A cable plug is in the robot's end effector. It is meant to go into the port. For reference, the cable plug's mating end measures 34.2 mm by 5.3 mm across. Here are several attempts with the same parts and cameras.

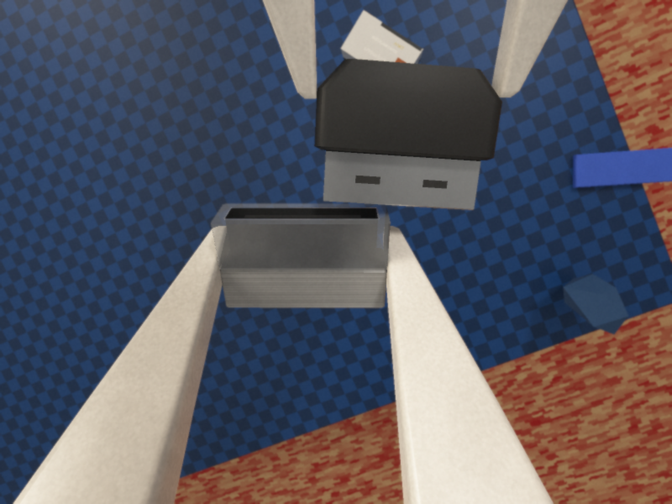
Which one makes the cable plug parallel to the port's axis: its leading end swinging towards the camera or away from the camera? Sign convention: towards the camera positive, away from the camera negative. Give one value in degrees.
-17
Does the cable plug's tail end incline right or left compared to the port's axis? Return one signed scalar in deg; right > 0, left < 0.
3

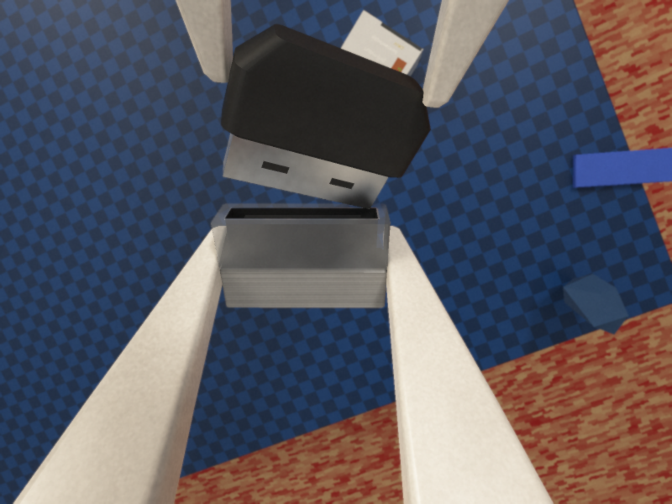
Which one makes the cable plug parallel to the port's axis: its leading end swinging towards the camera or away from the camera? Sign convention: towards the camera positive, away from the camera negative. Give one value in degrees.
15
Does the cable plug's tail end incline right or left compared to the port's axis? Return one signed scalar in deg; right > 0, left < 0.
21
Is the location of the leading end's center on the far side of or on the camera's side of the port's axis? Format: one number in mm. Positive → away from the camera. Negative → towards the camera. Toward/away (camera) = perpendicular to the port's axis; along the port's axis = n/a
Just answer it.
-0.2
